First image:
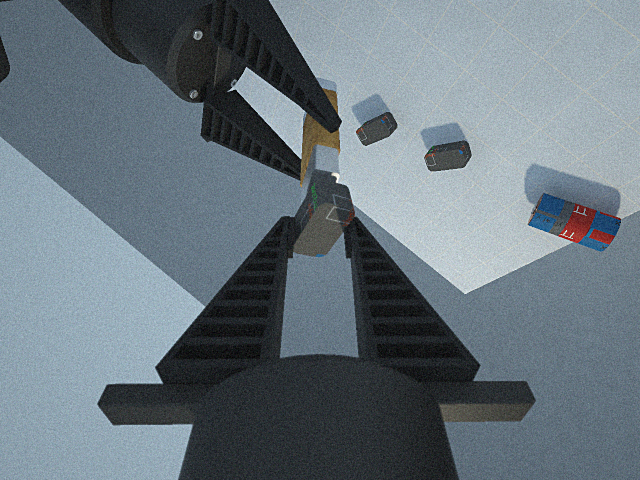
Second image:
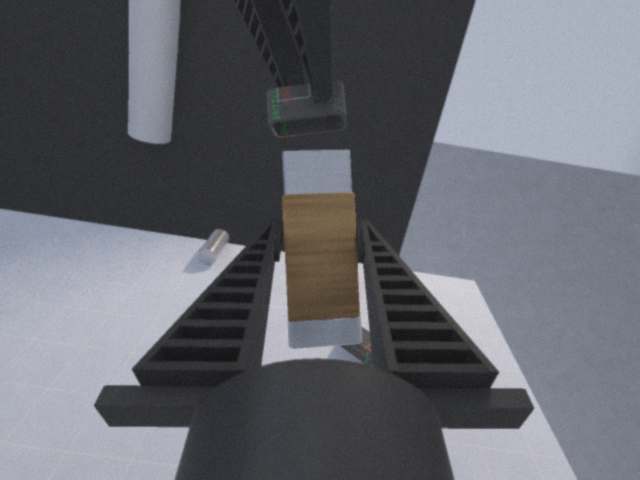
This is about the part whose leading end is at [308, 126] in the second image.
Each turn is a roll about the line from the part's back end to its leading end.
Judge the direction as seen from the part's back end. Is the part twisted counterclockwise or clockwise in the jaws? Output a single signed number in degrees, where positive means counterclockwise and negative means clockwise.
-25
